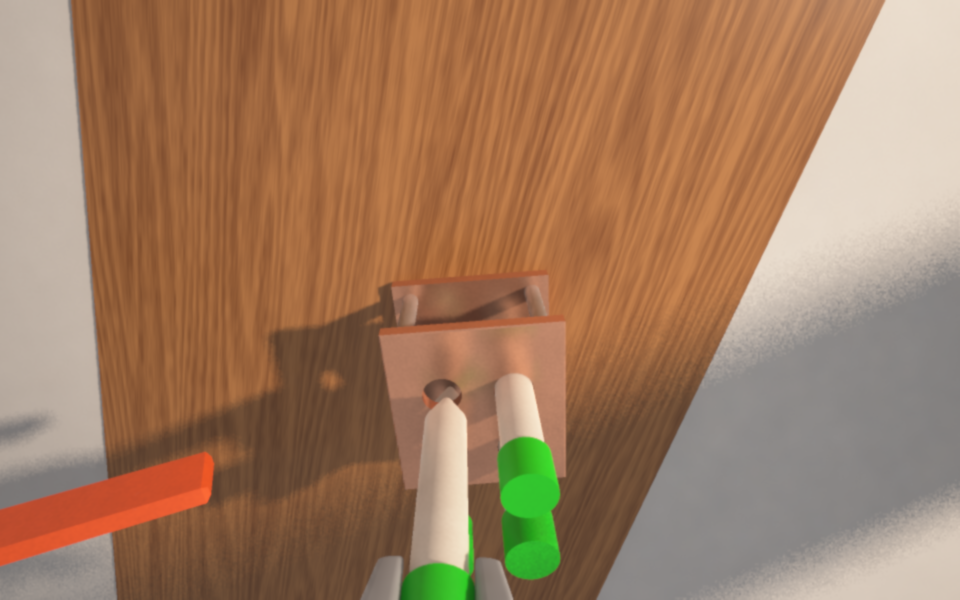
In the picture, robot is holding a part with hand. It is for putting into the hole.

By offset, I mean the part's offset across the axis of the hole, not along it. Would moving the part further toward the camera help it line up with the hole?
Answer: No

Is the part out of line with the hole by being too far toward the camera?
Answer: Yes

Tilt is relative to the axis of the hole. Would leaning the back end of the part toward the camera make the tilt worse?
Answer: Yes

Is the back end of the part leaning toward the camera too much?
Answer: Yes

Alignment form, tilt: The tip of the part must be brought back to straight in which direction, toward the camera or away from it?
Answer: The tip must be brought back 3° toward the camera.

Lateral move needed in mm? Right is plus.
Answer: -1.3 mm
